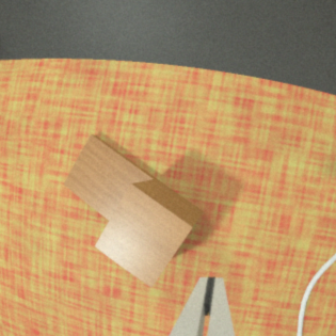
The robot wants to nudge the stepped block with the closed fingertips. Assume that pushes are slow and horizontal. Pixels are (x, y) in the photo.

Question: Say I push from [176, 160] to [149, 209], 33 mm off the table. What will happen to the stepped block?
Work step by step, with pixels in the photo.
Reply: In the photo, it goes mostly down.
The center of mass is at [143, 218].
The push's line passes through the center of mass.
Pushing down, through the center of mass, slides it with almost no turn.
Answer: It slides along with almost no turn.
